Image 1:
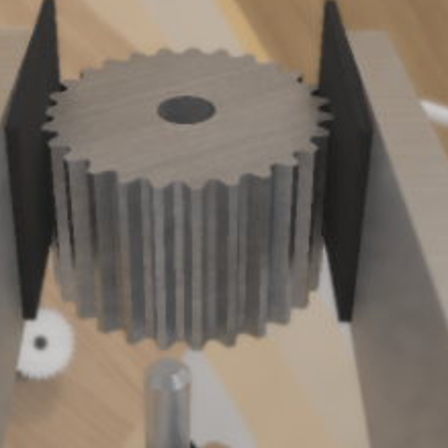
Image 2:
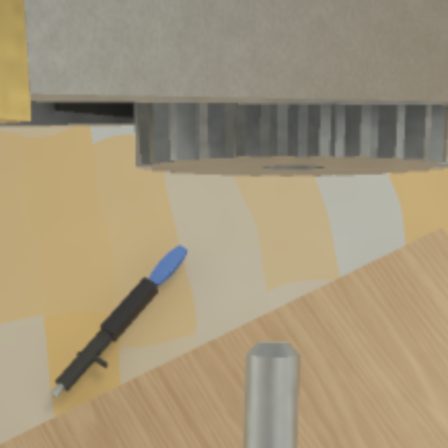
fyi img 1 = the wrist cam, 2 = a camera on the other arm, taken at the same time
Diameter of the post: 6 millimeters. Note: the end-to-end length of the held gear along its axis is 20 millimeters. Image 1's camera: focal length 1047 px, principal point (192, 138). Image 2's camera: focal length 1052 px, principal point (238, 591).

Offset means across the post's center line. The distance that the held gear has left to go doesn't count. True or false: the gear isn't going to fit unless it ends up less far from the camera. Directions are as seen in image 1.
False
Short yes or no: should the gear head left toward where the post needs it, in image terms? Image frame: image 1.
Yes
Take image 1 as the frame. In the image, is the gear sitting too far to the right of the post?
Yes
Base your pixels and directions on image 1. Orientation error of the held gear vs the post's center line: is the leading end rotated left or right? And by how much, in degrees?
0.8 degrees right
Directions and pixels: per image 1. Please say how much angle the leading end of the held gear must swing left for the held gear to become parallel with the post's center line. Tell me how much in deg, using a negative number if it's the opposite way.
0.8
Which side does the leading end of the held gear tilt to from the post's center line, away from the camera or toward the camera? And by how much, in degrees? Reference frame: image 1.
1.0 degrees away
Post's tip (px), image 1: (167, 366)
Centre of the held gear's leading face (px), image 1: (187, 261)
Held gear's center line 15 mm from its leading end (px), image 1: (186, 150)
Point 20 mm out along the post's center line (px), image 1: (166, 234)
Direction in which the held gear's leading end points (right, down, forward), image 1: [0.01, 0.86, 0.51]
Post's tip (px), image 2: (273, 342)
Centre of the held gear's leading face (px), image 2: (293, 167)
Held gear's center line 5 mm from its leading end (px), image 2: (294, 111)
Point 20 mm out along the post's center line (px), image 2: (279, 136)
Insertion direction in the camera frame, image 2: [-0.02, 0.95, 0.31]
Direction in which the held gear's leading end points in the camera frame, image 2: [0.00, 0.95, 0.32]
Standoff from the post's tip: 17 mm
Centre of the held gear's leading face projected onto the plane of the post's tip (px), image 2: (287, 344)
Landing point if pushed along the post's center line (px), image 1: (187, 372)
